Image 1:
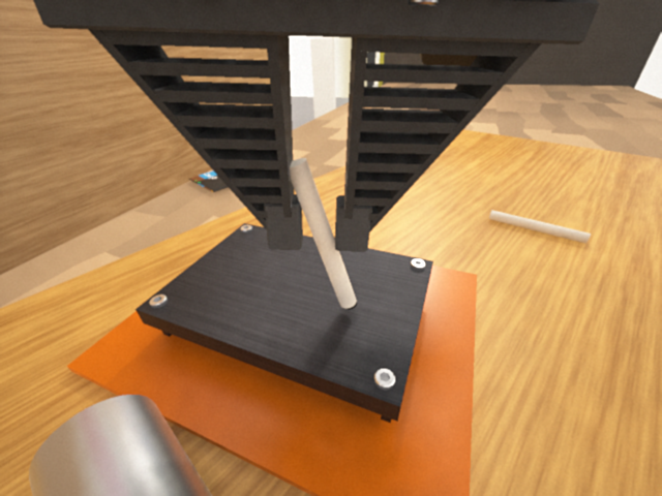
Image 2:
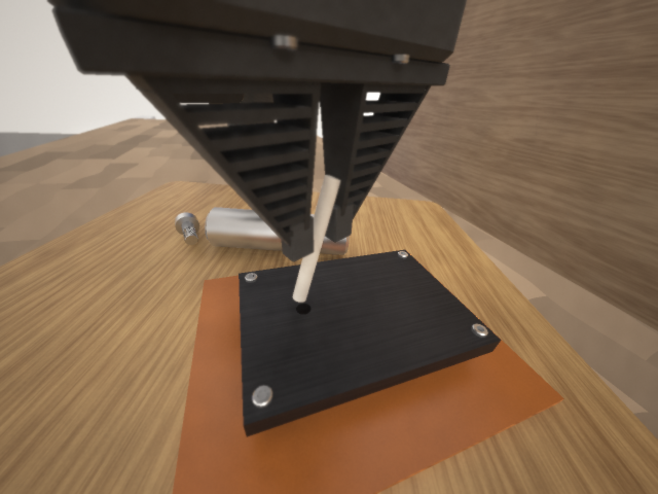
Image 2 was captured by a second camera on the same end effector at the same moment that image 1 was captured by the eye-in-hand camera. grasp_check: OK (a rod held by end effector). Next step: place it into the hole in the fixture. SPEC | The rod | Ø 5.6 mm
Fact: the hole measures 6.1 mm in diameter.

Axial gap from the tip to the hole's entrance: 3.6 mm
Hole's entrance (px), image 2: x=303, y=308
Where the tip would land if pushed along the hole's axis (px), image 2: x=299, y=304
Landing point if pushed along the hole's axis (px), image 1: x=348, y=309
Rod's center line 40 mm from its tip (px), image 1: x=308, y=196
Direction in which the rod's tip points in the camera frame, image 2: [-0.27, 0.89, 0.38]
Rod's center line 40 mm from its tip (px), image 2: x=325, y=204
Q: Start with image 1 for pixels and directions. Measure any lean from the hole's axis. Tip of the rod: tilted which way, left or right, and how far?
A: 15° to the right
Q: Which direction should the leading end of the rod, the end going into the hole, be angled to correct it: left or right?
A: left
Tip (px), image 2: x=299, y=297
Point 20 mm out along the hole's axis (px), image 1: x=348, y=256
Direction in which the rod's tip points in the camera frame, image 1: [0.29, 0.79, 0.53]
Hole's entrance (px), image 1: x=348, y=302
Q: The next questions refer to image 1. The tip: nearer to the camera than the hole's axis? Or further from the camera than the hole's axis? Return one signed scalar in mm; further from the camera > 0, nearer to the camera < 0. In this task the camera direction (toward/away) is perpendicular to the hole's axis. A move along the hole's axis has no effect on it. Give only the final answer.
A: -3.2
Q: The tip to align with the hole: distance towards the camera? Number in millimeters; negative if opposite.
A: -3.2
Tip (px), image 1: x=348, y=302
